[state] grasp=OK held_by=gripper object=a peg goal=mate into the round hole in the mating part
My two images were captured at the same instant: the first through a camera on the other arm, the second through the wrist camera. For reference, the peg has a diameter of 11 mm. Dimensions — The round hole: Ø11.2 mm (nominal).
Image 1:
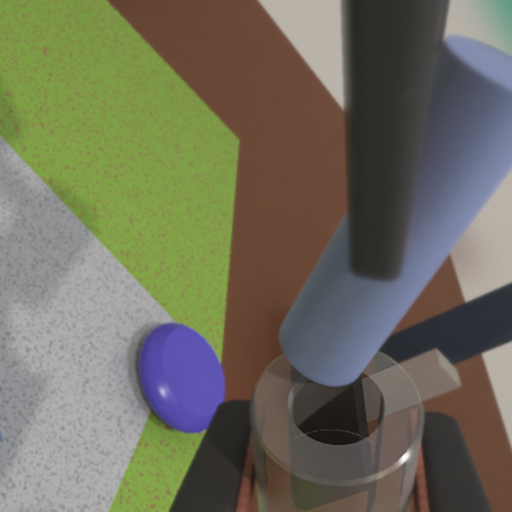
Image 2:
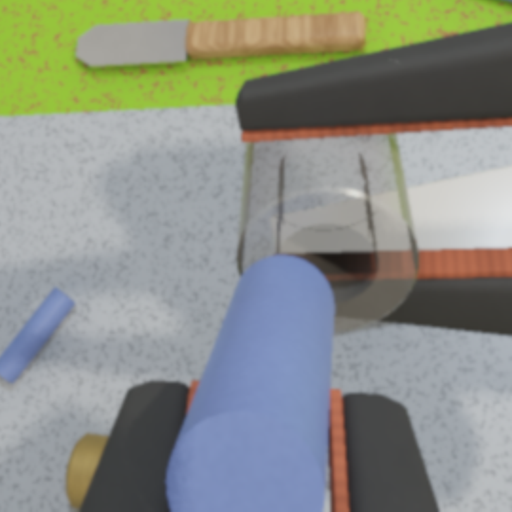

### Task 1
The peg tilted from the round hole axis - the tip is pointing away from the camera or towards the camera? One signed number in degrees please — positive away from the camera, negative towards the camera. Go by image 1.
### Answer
0
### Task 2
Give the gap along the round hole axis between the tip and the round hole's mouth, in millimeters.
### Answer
4 mm
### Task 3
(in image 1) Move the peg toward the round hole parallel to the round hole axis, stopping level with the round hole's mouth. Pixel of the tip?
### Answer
(321, 367)
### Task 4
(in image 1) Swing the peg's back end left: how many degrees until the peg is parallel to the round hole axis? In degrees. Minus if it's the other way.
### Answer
23
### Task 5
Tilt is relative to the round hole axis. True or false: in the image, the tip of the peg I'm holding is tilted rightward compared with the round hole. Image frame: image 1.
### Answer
False
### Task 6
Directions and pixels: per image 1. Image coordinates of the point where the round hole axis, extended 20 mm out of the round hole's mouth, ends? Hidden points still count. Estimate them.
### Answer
(340, 270)
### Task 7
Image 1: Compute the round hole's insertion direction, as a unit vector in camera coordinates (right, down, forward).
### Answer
[0.02, 0.83, 0.56]
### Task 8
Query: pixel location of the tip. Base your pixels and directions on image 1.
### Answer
(321, 346)
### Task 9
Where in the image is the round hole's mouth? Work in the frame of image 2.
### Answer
(327, 264)
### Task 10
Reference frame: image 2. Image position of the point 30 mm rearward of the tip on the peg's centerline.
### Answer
(256, 433)
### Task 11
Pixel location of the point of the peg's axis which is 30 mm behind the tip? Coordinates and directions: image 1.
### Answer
(452, 145)
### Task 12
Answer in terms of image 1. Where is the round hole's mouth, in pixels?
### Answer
(336, 402)
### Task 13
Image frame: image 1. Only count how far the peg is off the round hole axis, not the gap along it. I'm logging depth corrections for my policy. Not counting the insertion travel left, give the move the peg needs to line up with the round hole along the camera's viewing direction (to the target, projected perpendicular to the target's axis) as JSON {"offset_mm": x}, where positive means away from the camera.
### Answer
{"offset_mm": -5}
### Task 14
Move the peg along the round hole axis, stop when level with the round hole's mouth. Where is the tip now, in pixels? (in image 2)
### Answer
(283, 282)
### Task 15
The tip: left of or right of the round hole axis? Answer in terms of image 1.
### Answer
left
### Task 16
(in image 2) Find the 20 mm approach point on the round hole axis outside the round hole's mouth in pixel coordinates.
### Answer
(334, 407)
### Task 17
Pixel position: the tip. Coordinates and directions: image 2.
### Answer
(283, 304)
